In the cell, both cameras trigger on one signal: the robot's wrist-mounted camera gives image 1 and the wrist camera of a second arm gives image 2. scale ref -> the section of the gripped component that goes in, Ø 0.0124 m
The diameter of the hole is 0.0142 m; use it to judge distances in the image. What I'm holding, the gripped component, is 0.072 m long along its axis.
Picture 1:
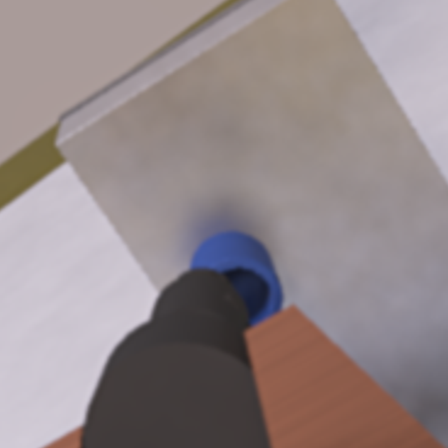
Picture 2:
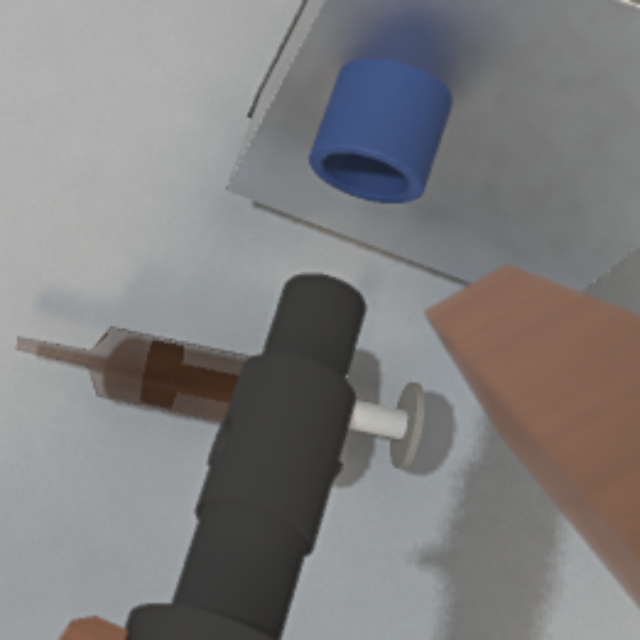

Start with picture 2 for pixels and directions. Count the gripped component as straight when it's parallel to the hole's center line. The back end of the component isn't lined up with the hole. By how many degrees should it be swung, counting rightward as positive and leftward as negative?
-1.6°

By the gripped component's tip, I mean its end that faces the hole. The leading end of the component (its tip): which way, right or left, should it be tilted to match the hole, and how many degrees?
Right, 1.6°

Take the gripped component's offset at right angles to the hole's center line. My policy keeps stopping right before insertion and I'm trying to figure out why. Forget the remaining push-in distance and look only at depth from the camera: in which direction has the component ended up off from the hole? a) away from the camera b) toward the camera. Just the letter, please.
b

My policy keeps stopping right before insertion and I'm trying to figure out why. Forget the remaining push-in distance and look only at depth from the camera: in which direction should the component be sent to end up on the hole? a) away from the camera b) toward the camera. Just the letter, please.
a

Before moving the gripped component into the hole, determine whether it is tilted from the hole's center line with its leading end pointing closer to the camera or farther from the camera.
farther
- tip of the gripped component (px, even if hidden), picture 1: [202, 299]
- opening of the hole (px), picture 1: [238, 299]
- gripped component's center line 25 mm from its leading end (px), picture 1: [197, 335]
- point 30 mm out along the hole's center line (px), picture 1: [254, 362]
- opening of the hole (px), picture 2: [364, 176]
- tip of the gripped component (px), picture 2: [325, 295]
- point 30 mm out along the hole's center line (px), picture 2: [308, 339]
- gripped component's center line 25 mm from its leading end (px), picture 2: [281, 438]
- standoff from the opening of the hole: 28 mm
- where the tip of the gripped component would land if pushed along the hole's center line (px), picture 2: [379, 137]
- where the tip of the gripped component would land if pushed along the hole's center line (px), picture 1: [193, 247]

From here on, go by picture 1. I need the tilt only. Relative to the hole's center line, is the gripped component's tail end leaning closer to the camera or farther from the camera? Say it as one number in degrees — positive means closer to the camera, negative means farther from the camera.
10.1

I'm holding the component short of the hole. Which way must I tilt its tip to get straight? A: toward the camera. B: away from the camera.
A
